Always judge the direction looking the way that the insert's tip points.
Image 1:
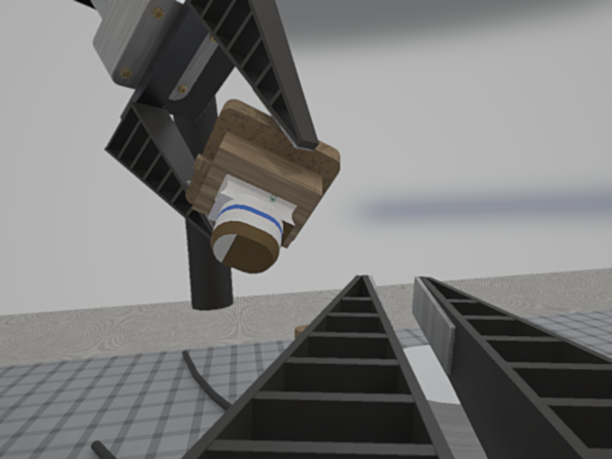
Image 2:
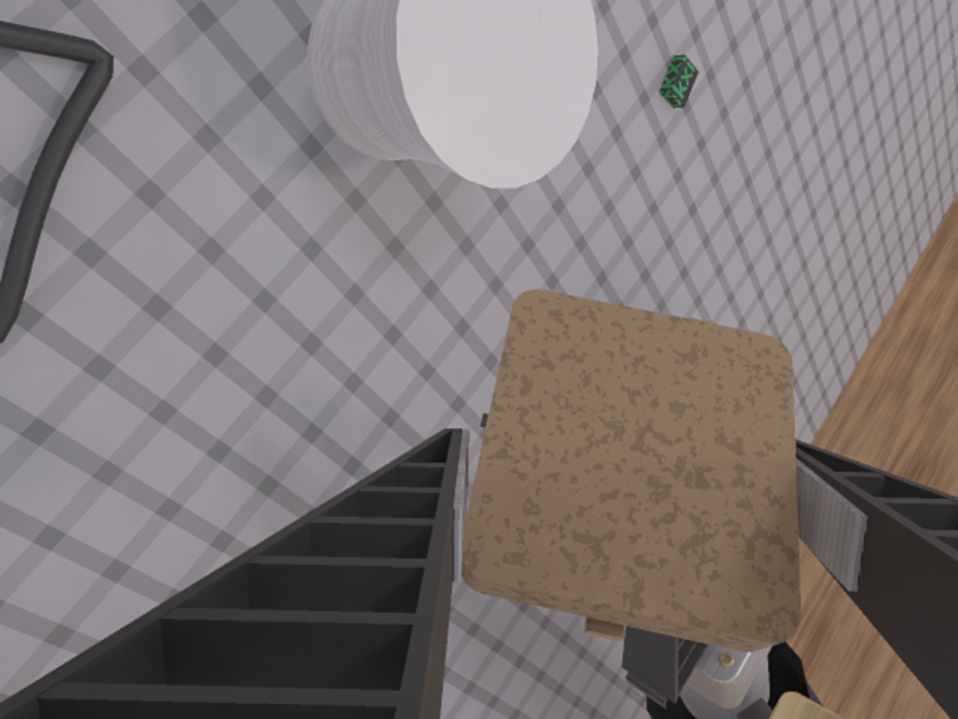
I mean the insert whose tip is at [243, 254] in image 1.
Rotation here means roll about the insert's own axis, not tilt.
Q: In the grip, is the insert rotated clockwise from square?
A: Yes
